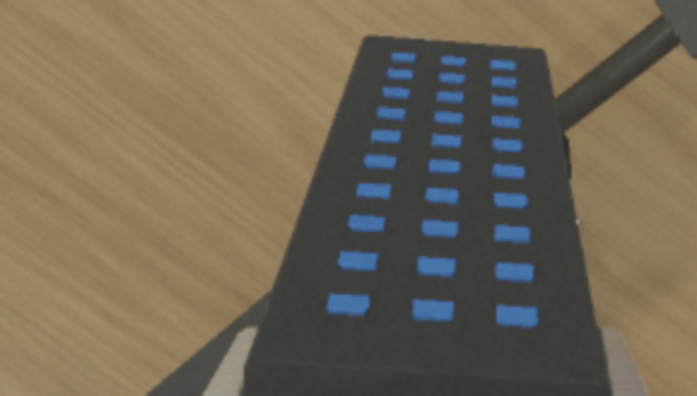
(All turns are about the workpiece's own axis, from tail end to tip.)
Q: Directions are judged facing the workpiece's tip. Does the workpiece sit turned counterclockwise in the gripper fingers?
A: yes
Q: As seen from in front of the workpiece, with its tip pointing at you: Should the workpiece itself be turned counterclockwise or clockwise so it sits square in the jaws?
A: clockwise
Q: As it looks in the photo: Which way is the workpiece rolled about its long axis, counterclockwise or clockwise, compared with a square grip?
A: clockwise
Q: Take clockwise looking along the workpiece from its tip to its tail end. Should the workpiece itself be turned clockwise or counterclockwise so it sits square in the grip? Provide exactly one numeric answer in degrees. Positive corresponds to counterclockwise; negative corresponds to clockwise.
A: -5
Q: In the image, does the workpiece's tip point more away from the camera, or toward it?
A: away
